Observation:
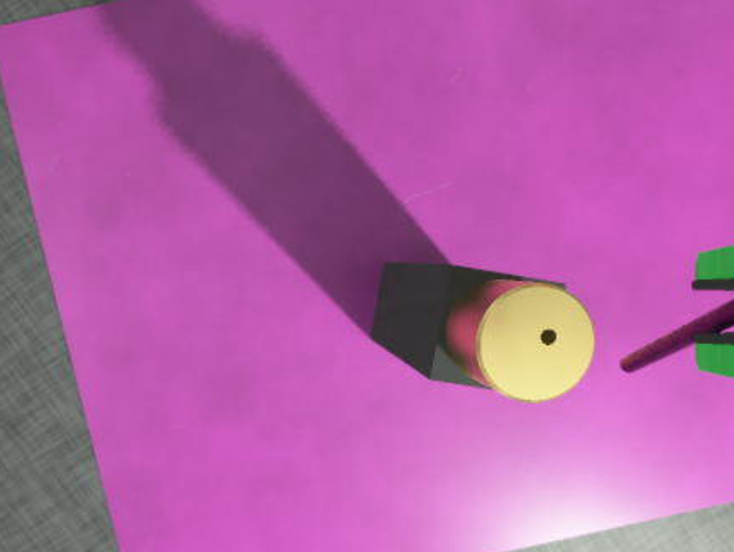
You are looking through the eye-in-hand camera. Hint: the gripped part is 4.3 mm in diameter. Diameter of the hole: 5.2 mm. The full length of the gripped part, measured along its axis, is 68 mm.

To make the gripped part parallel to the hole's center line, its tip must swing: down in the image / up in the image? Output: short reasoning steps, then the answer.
Tip at (628, 364)
30 mm back along its center line: (694, 332)
If it were straight, that would be at (725, 392)
The difference has a component of 50.4 px up in the image
At about 4.93 px/mm, that's 50.4 / 4.93 = 10.2 mm
Its tail end leans asin(10.2 / 30) = 20° that way, so its tip points down in the image
=> up

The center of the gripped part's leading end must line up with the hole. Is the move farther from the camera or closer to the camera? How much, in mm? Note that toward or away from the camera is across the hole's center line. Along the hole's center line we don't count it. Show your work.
Tip at (628, 364), hole at (548, 337)
Gap along the axis ≈ 35.2 mm
Pushed straight in, it lands at (555, 343)
Its miss has a component of 8.6 px farther from the camera
Scale that way ≈ 3.07 px/mm
Offset = 8.6 / 3.07 = 2.8 mm
=> 2.8 mm closer

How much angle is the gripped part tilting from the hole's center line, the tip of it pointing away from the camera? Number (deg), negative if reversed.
17

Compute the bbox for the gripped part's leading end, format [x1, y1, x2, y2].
[619, 356, 637, 373]

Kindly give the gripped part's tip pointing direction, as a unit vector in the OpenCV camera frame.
[0.14, 0.31, 0.94]
